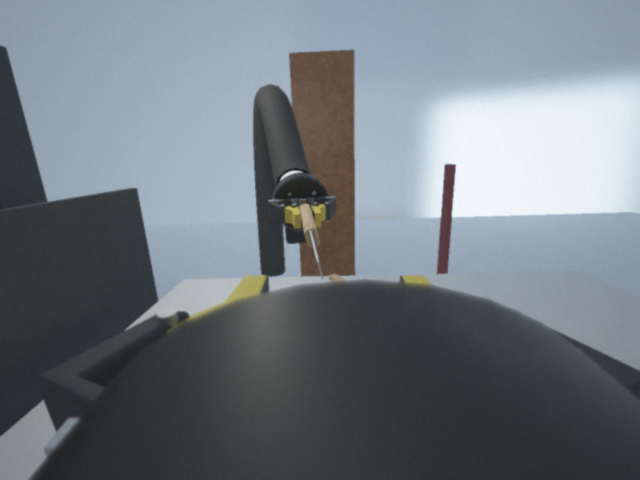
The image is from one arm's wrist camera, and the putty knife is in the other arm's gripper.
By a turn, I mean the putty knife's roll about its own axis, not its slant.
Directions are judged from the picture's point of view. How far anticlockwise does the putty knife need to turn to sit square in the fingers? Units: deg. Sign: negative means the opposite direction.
-13

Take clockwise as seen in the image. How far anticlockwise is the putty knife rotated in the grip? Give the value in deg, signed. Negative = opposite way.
13

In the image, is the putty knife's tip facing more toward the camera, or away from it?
toward
